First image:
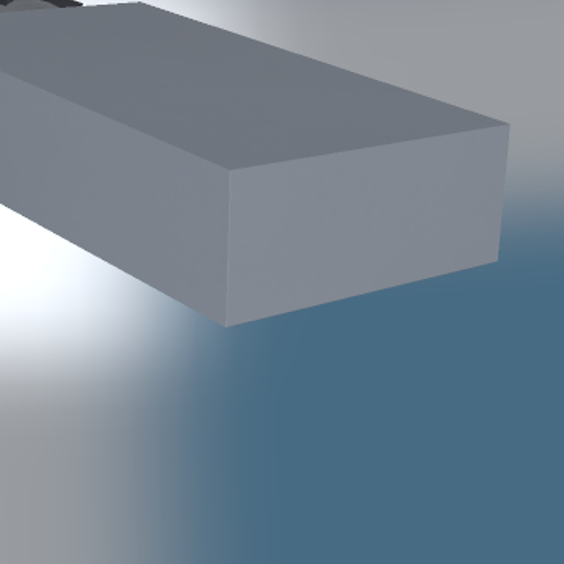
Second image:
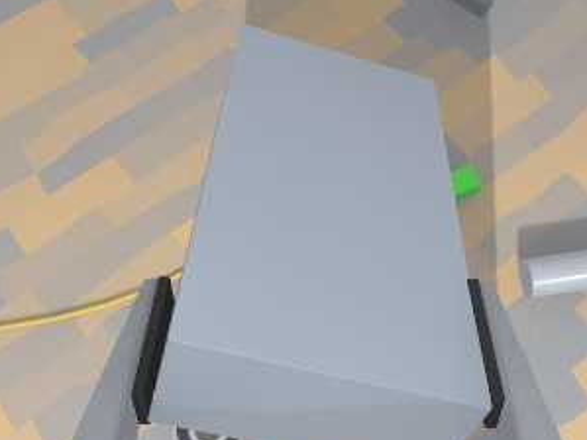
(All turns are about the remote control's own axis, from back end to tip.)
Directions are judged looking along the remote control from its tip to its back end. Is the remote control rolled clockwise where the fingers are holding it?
no
